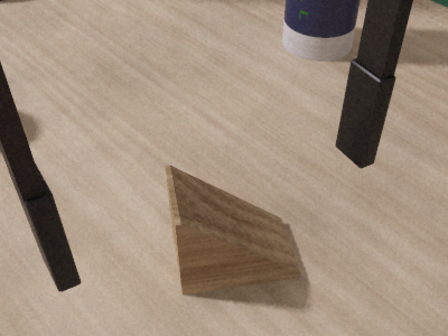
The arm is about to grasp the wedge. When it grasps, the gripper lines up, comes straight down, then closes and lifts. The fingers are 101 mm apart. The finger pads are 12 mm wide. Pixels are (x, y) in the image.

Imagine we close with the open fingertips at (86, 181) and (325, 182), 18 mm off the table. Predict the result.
The fingers miss it, and close on air.
